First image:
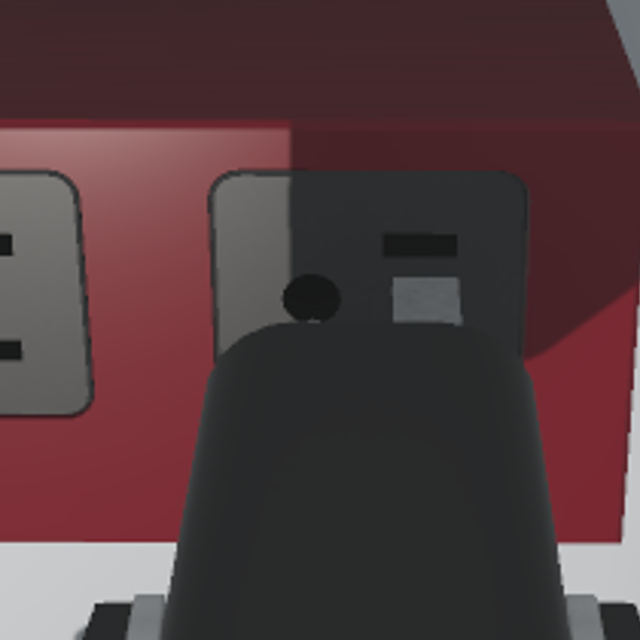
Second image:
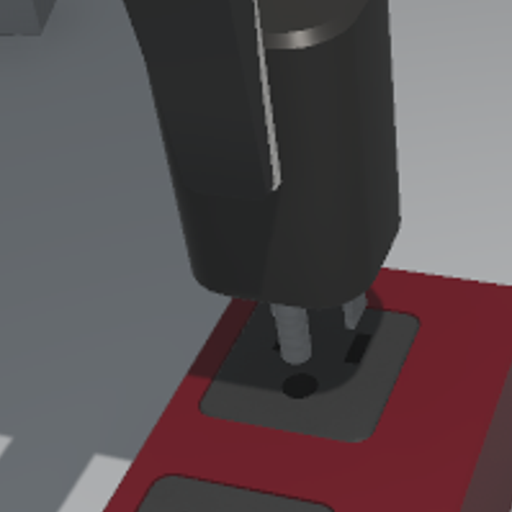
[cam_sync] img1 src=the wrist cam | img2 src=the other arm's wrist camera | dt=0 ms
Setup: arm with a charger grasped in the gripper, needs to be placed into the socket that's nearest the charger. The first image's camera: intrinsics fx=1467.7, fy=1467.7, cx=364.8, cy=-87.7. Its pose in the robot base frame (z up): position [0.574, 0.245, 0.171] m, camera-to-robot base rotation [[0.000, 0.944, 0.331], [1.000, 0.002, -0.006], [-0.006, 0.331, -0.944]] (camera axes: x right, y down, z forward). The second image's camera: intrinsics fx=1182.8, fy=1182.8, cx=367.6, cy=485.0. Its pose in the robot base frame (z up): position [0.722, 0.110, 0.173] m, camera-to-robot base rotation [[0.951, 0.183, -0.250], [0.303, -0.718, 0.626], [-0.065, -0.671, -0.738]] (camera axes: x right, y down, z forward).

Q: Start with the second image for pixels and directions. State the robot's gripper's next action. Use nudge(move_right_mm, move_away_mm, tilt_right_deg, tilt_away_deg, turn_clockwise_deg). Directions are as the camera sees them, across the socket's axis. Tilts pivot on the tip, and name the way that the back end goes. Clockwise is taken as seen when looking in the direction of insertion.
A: nudge(-0.2, -0.2, 0, 0, 0)
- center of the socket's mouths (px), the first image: (369, 299)
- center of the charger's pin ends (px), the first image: (371, 337)
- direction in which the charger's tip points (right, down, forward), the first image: [0.01, -0.33, 0.94]
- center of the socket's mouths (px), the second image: (312, 362)
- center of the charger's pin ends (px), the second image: (309, 332)
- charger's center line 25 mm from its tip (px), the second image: (291, 202)
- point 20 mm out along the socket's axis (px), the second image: (299, 264)
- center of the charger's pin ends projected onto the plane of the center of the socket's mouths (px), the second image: (313, 361)
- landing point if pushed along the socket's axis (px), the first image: (371, 300)

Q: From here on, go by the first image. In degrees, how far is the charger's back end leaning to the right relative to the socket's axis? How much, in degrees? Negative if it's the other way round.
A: 0
